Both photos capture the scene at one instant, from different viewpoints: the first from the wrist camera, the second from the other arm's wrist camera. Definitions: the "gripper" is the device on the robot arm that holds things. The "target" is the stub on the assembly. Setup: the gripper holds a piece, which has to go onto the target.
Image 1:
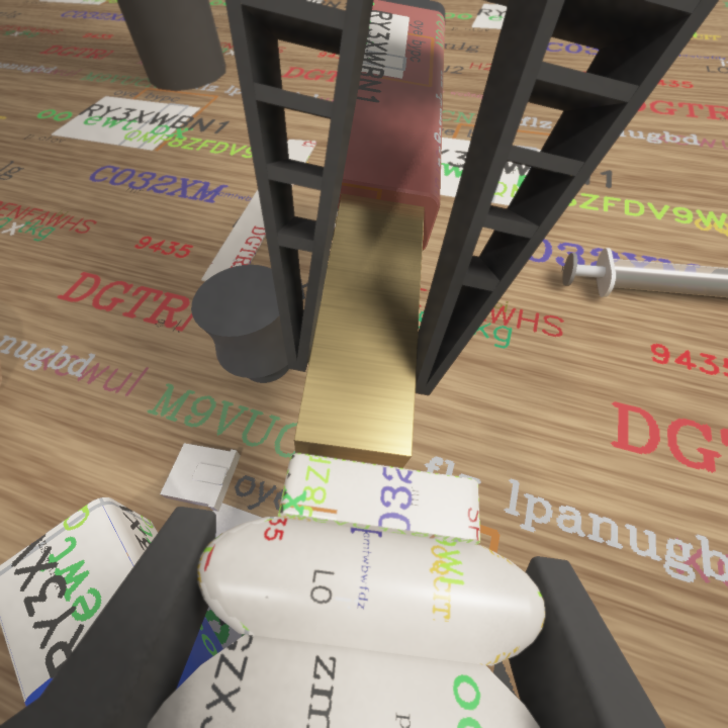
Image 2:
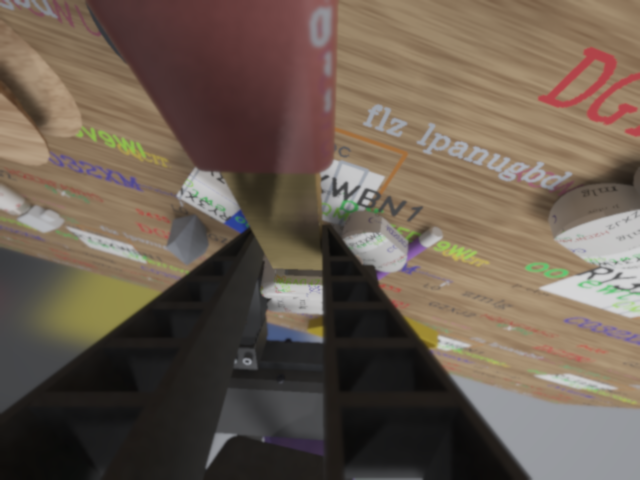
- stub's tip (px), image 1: (350, 458)
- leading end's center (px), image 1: (376, 487)
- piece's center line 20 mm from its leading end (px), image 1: (364, 611)
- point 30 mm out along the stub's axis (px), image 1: (327, 645)
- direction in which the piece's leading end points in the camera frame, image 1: [0.11, -0.83, 0.55]
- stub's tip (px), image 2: (298, 254)
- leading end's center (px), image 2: (311, 260)
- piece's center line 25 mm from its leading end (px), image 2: (313, 281)
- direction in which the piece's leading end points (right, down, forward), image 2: [-0.02, -0.52, -0.86]
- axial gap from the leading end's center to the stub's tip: 4.9 mm
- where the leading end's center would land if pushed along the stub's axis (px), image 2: (310, 256)
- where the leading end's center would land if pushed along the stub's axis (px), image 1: (378, 461)
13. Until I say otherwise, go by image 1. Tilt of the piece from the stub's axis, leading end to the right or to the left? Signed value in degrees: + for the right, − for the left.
0
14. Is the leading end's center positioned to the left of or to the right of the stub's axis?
right
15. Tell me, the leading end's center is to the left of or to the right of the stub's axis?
right
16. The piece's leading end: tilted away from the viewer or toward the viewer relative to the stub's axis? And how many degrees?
5 degrees away
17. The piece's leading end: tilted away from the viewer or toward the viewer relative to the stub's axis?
away
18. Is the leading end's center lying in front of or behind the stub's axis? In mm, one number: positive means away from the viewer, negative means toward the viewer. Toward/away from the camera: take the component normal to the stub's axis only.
-0.3
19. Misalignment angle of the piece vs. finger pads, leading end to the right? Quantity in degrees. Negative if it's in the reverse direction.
0
